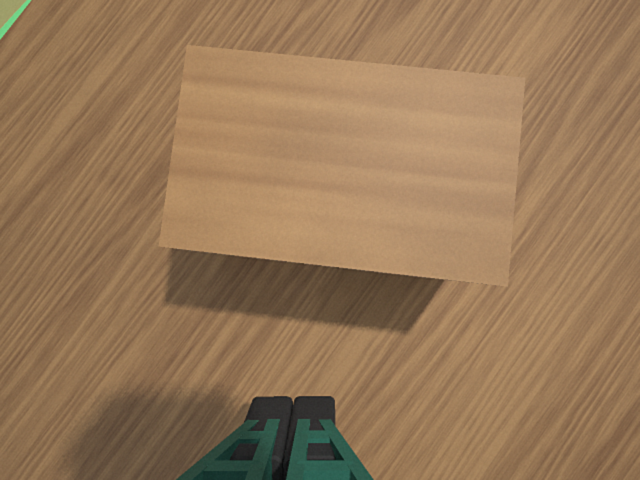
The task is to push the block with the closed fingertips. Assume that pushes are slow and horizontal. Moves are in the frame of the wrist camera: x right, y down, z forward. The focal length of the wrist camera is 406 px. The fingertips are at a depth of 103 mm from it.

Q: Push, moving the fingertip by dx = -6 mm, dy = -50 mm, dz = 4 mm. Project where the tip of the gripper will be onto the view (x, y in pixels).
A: (272, 217)

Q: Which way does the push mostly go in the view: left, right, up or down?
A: up

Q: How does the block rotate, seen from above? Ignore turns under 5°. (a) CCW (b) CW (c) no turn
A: b

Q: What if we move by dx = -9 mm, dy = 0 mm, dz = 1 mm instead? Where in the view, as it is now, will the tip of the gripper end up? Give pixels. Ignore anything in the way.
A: (259, 413)

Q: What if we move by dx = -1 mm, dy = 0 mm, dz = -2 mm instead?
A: (289, 419)

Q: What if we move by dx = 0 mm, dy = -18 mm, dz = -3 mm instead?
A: (293, 348)
